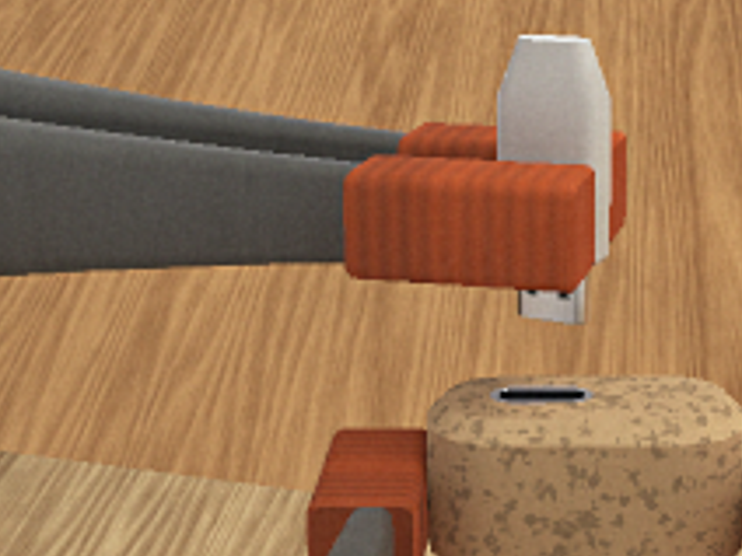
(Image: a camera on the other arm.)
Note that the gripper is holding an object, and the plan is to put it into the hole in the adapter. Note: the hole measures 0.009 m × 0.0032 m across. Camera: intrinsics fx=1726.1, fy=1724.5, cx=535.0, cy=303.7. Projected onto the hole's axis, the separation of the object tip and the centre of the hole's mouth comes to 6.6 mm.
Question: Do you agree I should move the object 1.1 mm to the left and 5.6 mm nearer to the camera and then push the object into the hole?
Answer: No. Turn the object 28° anticlockwise, as seen from its back end. Then make that move, and guide it straight in.

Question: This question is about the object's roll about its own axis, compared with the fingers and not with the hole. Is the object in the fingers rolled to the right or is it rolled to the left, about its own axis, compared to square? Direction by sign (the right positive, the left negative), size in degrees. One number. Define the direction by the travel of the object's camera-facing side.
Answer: -14

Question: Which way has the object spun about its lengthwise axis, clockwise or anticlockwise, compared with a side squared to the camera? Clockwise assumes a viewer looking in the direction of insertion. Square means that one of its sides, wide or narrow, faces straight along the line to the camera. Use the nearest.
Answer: Clockwise
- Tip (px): (553, 319)
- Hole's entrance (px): (542, 395)
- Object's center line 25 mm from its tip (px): (553, 86)
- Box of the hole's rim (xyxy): [499, 389, 584, 400]
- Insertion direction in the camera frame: [0.00, 0.96, 0.29]
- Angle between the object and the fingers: 90°
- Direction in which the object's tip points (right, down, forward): [0.00, 0.96, 0.29]
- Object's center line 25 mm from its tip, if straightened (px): (553, 86)
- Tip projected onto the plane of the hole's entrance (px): (552, 377)
